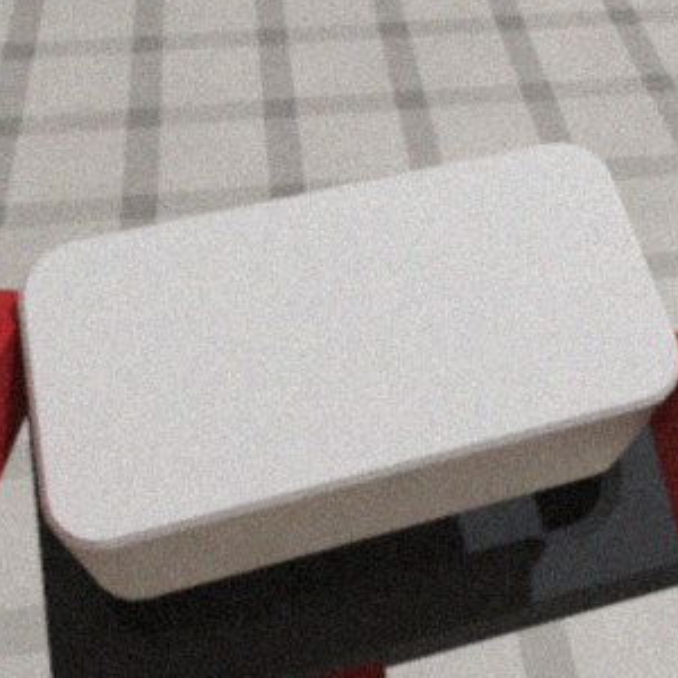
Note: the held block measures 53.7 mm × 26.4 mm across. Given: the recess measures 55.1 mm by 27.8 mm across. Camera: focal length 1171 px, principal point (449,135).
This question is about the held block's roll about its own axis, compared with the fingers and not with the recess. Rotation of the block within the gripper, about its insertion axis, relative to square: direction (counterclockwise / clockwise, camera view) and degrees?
counterclockwise, 17°
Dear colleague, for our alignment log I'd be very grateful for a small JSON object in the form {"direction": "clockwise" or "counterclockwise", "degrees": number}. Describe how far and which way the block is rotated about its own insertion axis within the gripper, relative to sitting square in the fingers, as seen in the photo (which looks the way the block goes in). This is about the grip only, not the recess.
{"direction": "counterclockwise", "degrees": 17}
